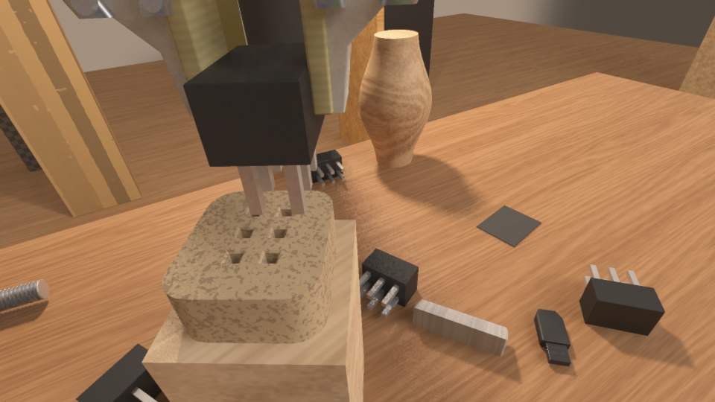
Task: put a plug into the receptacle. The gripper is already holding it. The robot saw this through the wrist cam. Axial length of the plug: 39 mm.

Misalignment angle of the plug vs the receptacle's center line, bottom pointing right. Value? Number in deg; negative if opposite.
0
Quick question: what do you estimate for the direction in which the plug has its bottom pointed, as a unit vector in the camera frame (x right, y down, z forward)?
[0.04, 0.81, 0.58]
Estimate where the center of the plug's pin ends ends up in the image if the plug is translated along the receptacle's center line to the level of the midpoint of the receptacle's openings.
(295, 232)
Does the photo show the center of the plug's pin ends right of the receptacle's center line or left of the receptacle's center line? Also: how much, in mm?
Right, 11.4 mm
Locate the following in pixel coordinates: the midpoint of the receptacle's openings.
(261, 232)
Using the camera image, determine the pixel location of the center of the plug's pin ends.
(287, 187)
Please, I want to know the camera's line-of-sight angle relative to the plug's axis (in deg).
58 deg
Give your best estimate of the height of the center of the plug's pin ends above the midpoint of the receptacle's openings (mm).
18.7 mm
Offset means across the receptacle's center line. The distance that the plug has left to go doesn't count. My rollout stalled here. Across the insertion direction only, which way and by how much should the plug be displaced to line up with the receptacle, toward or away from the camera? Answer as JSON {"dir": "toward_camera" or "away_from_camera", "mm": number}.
{"dir": "away_from_camera", "mm": 4.6}
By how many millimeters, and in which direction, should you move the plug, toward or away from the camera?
4.6 mm away from the camera
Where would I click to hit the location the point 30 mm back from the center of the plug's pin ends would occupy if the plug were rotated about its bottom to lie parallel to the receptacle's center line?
(269, 93)
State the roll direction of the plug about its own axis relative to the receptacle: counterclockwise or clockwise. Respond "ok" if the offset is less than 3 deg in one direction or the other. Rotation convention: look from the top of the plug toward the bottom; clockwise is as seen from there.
ok
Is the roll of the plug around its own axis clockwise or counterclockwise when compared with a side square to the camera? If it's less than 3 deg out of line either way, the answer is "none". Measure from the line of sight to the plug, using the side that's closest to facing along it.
Clockwise
